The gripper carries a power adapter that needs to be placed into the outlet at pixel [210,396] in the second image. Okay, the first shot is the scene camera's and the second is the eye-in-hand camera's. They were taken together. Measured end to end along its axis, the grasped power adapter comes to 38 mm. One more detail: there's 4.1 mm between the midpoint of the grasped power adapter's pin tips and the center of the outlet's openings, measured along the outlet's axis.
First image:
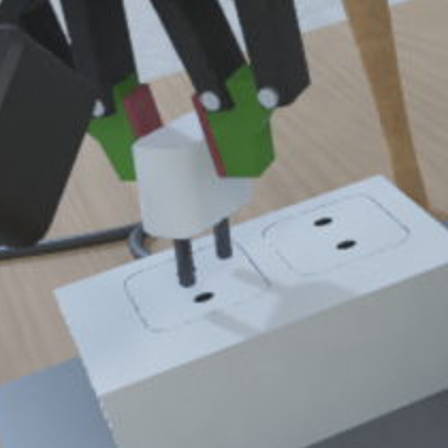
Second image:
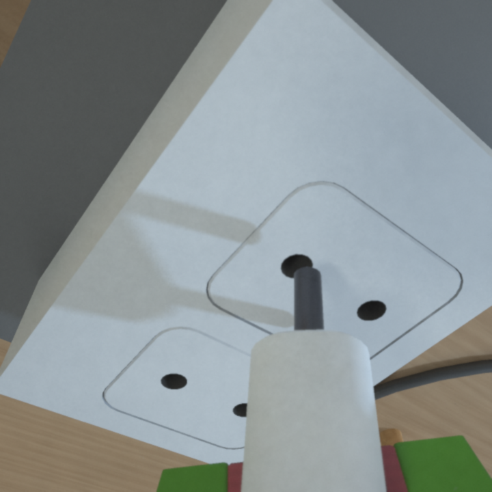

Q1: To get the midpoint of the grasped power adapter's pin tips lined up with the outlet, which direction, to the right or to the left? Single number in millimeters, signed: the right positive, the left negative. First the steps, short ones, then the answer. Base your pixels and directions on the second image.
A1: Tip at [311, 308], outlet at [210, 396]
Gap along the axis ≈ 4.1 mm
Pushed straight in, it lands at [307, 292]
Its miss has a component of 103.5 px to the right
Scale that way ≈ 4.97 px/mm
Offset = 103.5 / 4.97 = 20.8 mm
=> -20.8
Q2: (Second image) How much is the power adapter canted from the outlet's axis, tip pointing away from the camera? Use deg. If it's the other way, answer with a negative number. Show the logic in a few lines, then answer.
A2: If it were straight, the power adapter would be seen about 47° from end-on
It's seen about 54° from end-on
Its rear end leans 54 - 47 = 7° further from the camera, so its tip points nearer to the camera
=> -7
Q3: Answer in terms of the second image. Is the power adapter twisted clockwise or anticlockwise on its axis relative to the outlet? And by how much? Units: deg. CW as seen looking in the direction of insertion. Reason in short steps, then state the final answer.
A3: Across its tip, its midline runs from [299, 308] to [323, 308]
Matched to the outlet, that would run from [302, 313] to [319, 303]
So it's rolled about 43° clockwise
=> clockwise, 43°
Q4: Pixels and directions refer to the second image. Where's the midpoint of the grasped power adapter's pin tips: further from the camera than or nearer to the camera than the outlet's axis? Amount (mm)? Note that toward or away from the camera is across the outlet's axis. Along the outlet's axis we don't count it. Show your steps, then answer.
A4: The second image: tip at [311, 308], outlet at [210, 396]
The first image: tip at [206, 270], outlet at [334, 233]
Let g be the gap along the axis, d the offset away from the second image's camera, and s the offset to the right in the second image
s ≈ 20.8 mm
In the second image it looks -14.6 mm out along the axis: 0.82 g + 0.56 d - 0.06 s = -14.6
In the first image it looks -34.1 mm across the axis (right is positive): 0.59 d - 0.81 s = -34.1
Solving: g = 3.7 mm, d = -29.2 mm
=> nearer, 29.2 mm
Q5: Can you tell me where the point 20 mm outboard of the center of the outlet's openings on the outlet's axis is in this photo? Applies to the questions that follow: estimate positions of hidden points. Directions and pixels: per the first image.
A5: [315, 165]
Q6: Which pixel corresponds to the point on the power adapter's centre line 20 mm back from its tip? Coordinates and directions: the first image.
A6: [197, 197]
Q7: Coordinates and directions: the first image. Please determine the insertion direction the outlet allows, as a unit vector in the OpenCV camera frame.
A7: [0.17, 0.84, 0.51]
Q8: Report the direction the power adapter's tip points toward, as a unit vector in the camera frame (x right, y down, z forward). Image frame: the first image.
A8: [0.01, 0.90, 0.45]
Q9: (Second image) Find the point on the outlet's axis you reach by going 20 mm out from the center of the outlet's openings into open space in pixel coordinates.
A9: [209, 488]
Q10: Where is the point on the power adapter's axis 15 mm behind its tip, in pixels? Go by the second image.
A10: [313, 388]
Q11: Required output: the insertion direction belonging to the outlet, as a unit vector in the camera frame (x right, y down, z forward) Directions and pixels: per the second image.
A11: [-0.05, -0.62, 0.79]
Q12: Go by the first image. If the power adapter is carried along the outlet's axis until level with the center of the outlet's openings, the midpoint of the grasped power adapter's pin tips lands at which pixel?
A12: [211, 284]
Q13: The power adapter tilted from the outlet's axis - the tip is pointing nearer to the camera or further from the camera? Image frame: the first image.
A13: nearer
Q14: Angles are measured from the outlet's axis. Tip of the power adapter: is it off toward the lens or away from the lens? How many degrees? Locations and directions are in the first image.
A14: Toward the lens, 2°
